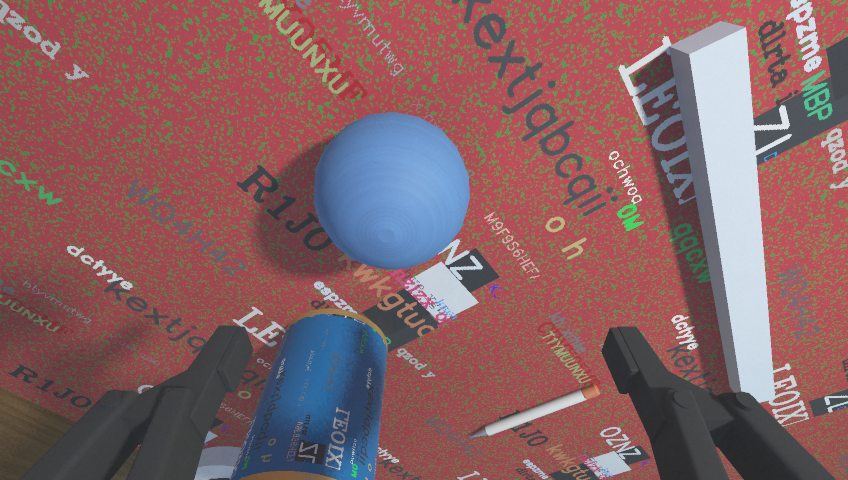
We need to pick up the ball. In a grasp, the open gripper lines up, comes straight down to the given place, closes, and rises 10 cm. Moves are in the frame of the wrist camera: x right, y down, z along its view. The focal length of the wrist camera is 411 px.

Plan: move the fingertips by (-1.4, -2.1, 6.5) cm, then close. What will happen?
It slips out as the fingers close.
